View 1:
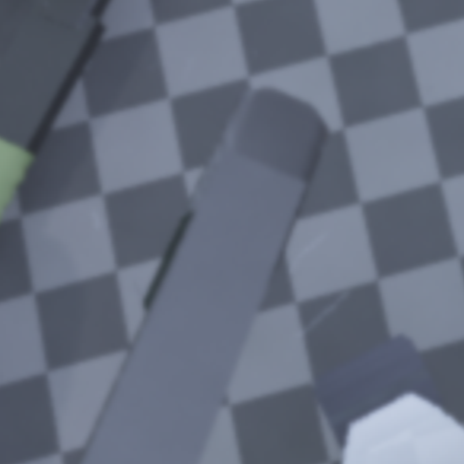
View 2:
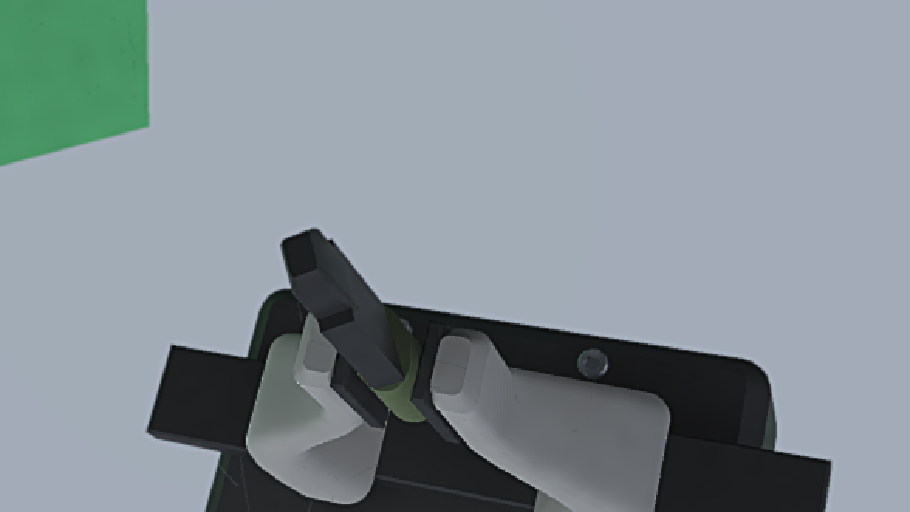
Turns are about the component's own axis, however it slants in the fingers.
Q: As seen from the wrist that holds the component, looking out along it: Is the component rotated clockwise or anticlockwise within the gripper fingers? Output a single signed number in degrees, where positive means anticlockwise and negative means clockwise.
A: -29.3
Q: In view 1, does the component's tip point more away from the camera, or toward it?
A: Away
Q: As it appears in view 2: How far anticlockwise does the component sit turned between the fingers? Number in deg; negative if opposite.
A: 29.3
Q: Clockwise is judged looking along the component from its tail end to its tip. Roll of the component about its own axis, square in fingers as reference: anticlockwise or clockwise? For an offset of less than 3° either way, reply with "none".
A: Clockwise
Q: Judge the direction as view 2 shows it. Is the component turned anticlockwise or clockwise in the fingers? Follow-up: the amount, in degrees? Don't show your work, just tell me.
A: 29.3° anticlockwise
